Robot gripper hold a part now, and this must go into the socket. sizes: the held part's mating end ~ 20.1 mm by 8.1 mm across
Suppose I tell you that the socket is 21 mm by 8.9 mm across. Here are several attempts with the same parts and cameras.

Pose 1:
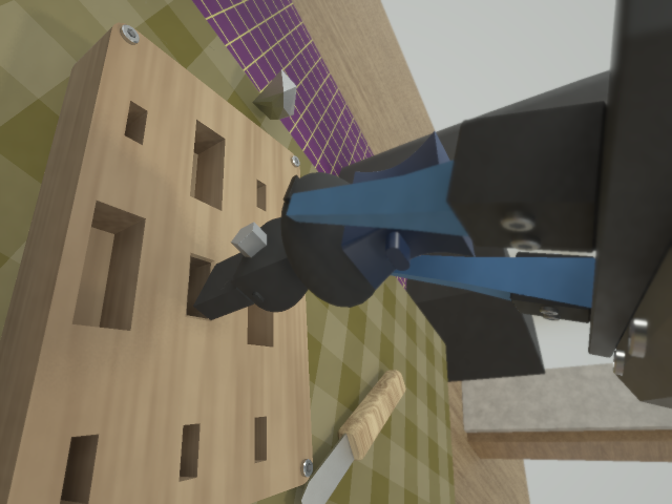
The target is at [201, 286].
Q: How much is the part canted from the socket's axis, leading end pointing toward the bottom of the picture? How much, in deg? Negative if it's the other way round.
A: 4.9

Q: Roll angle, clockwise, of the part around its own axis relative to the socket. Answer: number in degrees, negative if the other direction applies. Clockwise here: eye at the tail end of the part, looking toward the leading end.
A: 28.0

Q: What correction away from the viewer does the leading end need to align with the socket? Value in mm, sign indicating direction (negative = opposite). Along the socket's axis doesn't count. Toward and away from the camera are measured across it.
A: -2.8

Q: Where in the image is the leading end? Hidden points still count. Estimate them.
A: [212, 291]

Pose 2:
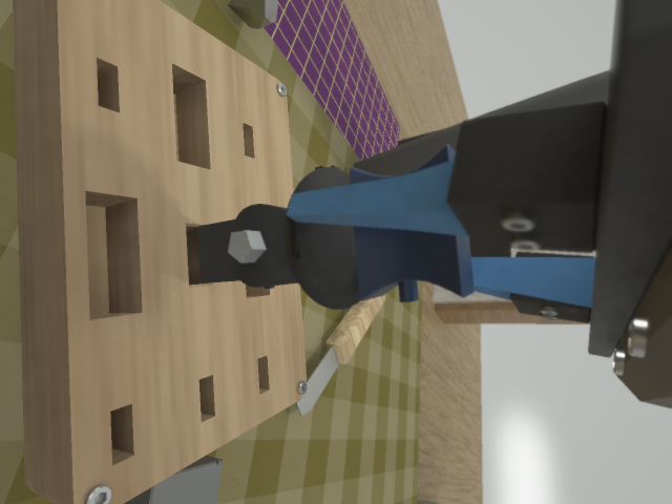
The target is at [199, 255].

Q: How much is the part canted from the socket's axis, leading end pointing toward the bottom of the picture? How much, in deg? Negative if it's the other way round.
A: 0.0

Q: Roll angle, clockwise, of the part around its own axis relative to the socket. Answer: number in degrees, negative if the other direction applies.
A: 0.0

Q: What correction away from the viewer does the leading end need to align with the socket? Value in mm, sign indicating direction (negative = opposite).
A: -0.3

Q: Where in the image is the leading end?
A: [207, 255]

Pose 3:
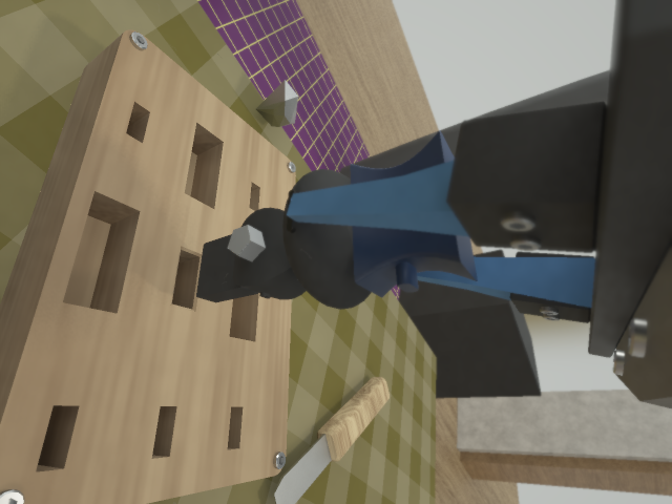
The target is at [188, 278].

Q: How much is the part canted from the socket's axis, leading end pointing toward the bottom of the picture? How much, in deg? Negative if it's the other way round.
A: 0.0

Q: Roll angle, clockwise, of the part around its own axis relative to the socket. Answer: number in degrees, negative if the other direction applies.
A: 0.0

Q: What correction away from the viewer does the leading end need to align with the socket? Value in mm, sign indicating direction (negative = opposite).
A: 0.0

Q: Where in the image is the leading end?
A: [208, 273]

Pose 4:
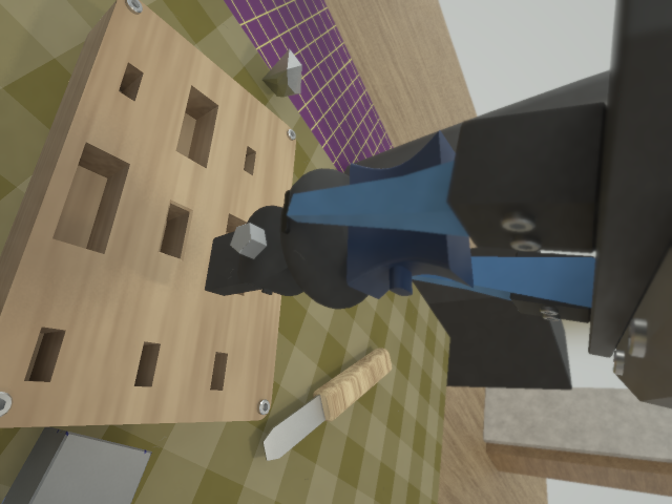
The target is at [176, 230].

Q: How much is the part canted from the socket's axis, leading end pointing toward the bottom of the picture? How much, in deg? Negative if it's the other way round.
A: 0.0

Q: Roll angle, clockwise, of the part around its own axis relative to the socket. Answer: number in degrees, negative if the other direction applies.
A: 0.0

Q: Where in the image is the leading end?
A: [217, 267]

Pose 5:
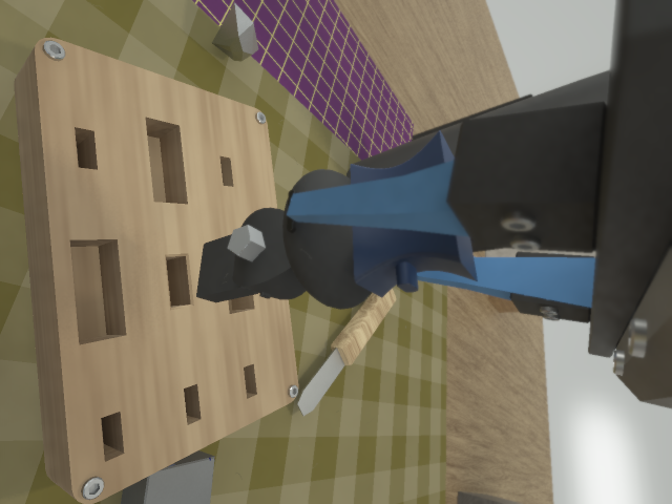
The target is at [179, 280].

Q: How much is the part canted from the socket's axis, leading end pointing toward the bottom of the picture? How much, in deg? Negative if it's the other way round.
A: 4.3

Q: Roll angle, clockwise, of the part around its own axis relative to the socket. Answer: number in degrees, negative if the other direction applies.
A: 20.5

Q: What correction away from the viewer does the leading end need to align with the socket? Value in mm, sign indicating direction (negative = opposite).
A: 5.8

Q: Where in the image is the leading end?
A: [208, 273]

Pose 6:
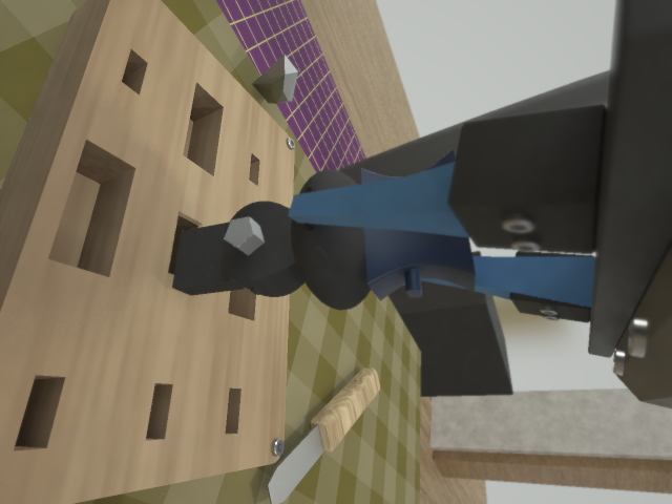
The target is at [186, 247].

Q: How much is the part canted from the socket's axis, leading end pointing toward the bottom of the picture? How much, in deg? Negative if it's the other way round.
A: -4.8

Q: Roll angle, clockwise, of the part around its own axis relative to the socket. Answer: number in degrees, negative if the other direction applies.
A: 0.0

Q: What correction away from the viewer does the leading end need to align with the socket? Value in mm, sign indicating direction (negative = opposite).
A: 3.4

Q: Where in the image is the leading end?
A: [184, 263]

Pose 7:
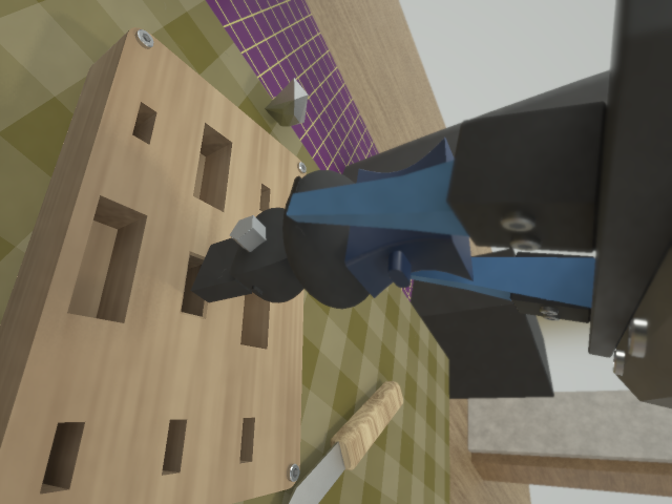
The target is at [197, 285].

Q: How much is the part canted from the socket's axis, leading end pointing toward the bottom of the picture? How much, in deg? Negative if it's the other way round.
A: -0.6

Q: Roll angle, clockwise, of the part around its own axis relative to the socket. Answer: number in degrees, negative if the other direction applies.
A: 16.7

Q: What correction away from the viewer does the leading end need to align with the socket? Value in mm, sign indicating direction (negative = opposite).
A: -2.4

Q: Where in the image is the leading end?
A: [208, 273]

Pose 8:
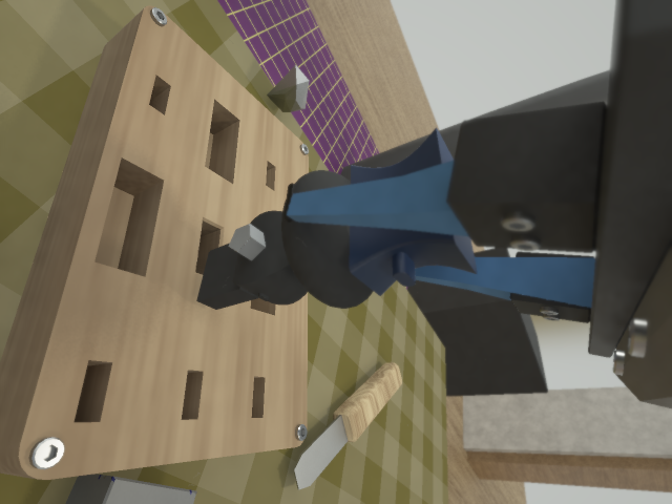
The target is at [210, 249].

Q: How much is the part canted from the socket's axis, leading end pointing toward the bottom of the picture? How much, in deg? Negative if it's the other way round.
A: 2.0

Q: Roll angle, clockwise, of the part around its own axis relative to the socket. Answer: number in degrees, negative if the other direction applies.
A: 8.5

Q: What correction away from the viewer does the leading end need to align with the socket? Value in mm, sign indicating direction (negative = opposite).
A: 6.9

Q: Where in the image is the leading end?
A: [211, 280]
